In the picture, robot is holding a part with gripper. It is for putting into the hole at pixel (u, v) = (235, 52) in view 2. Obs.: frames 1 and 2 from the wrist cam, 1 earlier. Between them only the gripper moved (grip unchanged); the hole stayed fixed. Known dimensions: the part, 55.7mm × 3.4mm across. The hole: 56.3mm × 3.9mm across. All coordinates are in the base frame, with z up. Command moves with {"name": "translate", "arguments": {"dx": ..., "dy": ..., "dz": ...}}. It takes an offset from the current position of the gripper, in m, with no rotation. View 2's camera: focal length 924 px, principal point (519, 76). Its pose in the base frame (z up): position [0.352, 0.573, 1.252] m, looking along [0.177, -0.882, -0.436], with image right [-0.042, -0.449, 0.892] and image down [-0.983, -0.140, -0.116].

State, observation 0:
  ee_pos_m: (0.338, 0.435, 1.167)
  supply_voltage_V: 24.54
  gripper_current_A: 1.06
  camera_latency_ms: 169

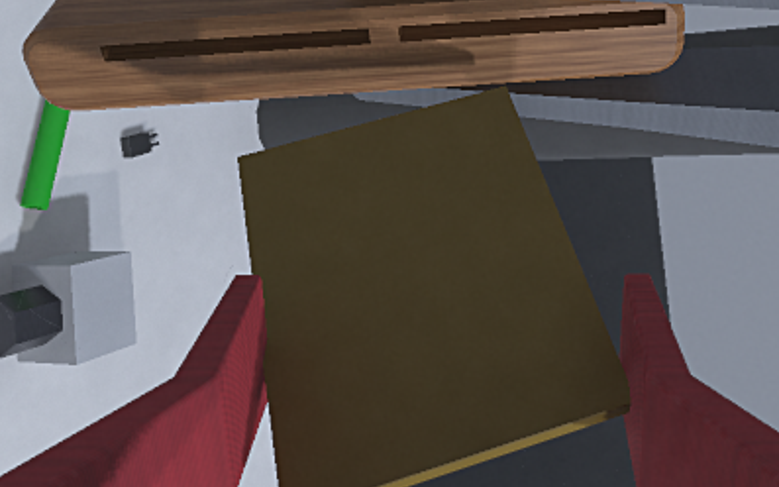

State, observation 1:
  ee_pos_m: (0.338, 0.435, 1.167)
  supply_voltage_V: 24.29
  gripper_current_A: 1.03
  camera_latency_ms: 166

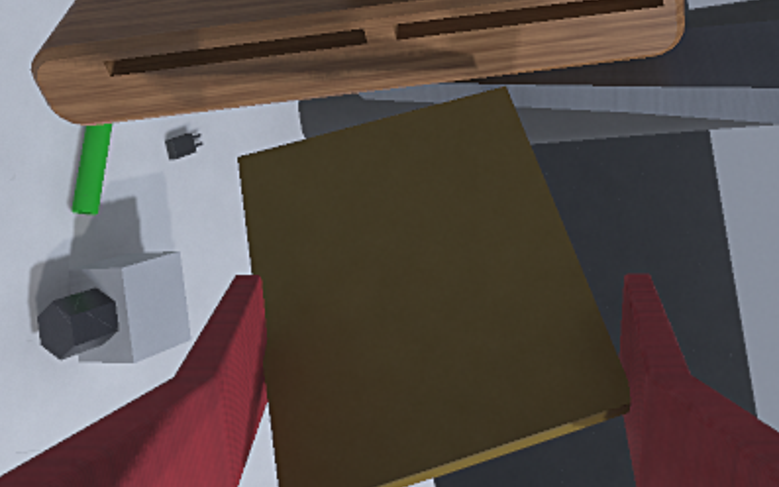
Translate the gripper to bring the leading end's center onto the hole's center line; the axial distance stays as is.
{"name": "translate", "arguments": {"dx": 0.007, "dy": 0.019, "dz": -0.024}}

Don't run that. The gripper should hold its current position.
{"name": "translate", "arguments": {"dx": 0.000, "dy": 0.000, "dz": 0.000}}
